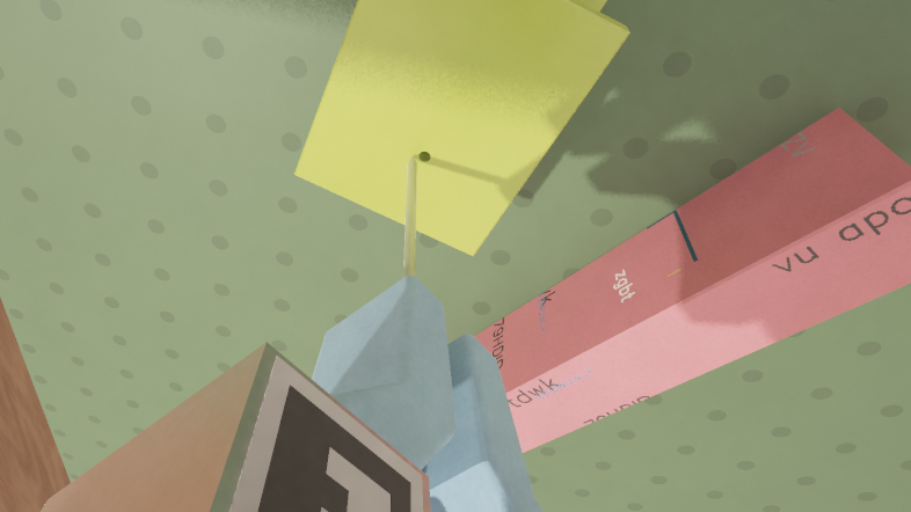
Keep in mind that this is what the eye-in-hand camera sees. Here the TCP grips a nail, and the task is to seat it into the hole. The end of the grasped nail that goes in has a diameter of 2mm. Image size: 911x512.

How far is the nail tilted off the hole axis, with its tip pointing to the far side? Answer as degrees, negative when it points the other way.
-3
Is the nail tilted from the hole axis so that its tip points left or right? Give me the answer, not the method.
left
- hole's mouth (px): [424, 156]
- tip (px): [412, 156]
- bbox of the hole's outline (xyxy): [418, 151, 430, 161]
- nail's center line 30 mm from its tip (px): [409, 251]
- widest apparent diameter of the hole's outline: 12 px
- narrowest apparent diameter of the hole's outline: 10 px
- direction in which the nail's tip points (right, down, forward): [0.03, -0.64, 0.77]
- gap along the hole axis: 0.2 mm
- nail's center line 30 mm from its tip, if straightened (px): [386, 238]
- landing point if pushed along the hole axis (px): [412, 155]
